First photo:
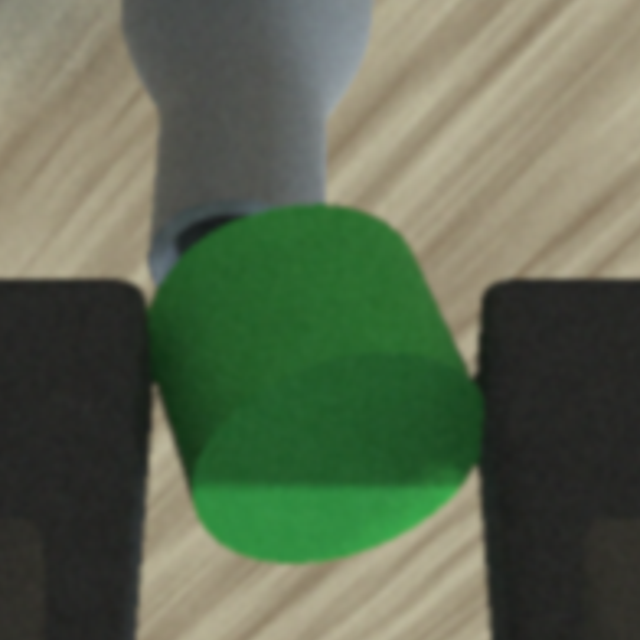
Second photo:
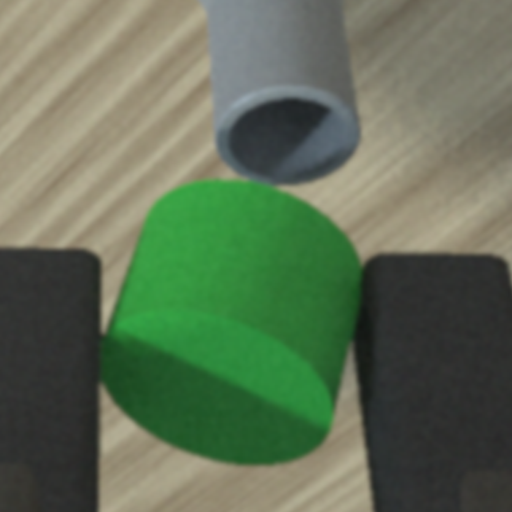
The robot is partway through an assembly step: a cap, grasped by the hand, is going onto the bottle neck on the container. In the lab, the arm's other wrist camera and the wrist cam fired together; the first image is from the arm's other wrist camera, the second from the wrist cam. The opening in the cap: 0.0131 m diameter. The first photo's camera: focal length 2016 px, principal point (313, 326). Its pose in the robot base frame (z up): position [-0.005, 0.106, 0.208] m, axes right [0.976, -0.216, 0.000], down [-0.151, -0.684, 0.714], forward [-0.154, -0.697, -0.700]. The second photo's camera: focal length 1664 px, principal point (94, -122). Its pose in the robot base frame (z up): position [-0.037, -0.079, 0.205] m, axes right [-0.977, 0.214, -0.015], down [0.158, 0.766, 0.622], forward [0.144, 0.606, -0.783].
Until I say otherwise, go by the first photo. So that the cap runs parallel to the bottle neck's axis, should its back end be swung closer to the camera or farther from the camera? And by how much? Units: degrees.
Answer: 1° farther
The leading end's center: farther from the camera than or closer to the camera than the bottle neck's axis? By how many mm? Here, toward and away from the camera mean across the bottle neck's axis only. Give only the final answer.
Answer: 4.3 mm closer
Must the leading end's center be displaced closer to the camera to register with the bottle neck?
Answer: No
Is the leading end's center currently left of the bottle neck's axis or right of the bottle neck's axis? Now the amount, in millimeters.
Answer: 2.9 mm right
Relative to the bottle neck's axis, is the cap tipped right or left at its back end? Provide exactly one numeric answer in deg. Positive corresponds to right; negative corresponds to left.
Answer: 16
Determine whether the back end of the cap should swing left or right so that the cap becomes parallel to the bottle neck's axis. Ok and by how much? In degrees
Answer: 16° left
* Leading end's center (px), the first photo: (281, 310)
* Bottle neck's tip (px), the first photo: (236, 267)
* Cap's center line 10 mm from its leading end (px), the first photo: (328, 429)
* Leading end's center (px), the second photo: (252, 255)
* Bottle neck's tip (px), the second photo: (287, 139)
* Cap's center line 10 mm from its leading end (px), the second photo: (221, 361)
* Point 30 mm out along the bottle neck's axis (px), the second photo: (322, 484)
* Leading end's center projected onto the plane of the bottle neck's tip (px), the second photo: (246, 174)
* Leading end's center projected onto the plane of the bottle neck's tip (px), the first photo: (283, 219)
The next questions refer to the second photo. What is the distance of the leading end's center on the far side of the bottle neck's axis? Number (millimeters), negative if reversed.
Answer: 3.8
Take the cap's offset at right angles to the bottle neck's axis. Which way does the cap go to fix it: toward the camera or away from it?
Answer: Toward the camera, 3.8 mm.
